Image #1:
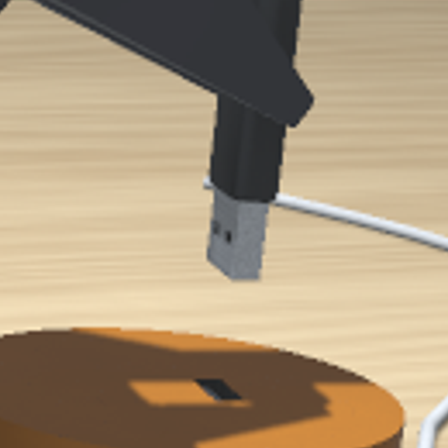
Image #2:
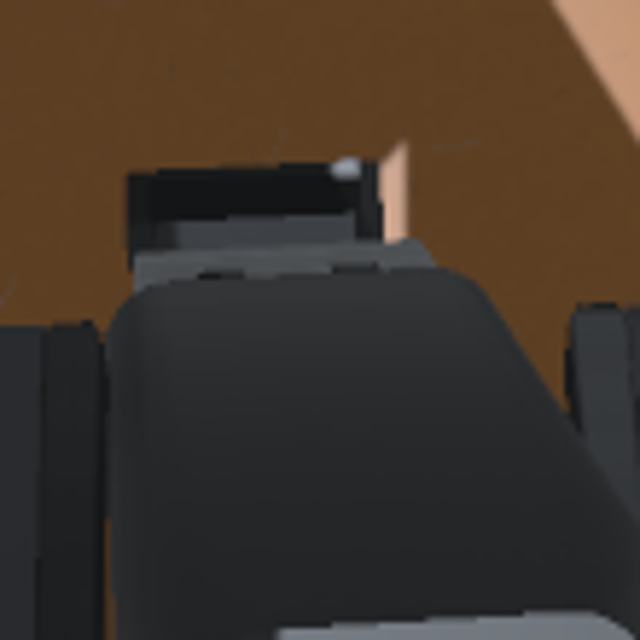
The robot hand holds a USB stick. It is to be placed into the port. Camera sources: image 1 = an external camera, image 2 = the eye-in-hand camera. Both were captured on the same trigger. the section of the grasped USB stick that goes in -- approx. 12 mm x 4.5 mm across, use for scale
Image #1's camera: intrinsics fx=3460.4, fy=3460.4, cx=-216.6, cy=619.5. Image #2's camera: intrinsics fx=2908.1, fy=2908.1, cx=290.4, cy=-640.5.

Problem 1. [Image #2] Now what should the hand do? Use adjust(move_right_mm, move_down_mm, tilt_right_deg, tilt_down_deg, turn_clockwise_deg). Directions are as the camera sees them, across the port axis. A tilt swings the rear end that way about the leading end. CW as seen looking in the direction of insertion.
adjust(0.0, 0.0, 0, 0, 0)
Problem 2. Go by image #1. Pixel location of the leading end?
(232, 270)
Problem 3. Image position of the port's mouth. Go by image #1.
(218, 390)
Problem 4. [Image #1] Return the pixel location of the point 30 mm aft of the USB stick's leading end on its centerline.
(257, 69)
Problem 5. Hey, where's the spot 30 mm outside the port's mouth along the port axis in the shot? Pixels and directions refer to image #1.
(242, 193)
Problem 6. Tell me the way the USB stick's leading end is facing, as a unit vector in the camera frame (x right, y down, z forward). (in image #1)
[-0.07, 0.94, 0.34]
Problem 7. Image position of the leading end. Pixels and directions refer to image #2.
(280, 300)
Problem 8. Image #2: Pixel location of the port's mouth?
(254, 216)
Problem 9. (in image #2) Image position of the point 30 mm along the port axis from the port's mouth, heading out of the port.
(301, 367)
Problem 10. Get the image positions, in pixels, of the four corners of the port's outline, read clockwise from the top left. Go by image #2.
(124, 171), (381, 159), (384, 261), (127, 274)
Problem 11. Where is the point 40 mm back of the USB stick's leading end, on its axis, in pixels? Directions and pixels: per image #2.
(381, 610)
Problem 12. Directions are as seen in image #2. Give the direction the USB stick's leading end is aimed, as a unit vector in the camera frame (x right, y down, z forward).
[-0.07, 0.11, 0.99]
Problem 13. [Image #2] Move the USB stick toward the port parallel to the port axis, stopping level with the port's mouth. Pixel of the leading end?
(254, 217)
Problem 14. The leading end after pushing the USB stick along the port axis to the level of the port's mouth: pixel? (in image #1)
(218, 390)
